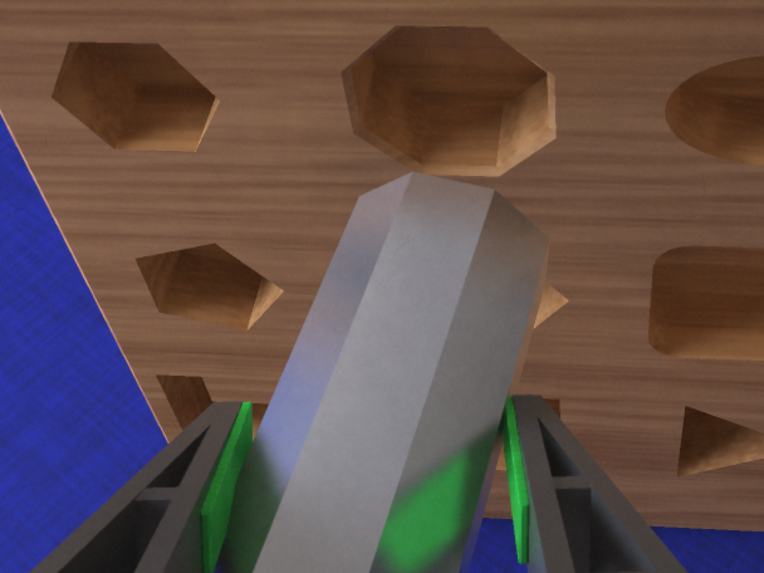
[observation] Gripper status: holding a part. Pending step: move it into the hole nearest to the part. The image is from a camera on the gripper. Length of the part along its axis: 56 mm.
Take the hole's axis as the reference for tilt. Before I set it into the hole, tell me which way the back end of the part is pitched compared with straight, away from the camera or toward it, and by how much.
Away from the camera by 2.9°
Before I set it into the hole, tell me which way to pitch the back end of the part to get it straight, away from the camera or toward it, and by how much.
Toward the camera by 2.9°
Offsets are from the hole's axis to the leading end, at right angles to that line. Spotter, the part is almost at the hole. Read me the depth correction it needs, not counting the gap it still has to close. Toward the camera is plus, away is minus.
+6.5 mm
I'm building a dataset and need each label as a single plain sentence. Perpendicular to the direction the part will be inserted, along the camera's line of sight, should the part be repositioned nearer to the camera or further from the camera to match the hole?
It should be repositioned nearer to the camera.
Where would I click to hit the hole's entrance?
(450, 105)
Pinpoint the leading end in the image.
(453, 241)
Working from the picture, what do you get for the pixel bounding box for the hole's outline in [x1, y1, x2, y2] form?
[350, 32, 548, 171]
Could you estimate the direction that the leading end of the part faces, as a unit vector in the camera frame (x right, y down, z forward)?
[0.24, -0.70, 0.68]
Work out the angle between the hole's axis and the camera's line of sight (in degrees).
45.6 degrees
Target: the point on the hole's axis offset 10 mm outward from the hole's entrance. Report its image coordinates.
(441, 162)
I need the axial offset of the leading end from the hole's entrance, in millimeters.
16.8 mm
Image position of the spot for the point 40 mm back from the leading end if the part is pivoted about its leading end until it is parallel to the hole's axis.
(409, 563)
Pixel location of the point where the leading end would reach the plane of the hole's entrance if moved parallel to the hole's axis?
(467, 142)
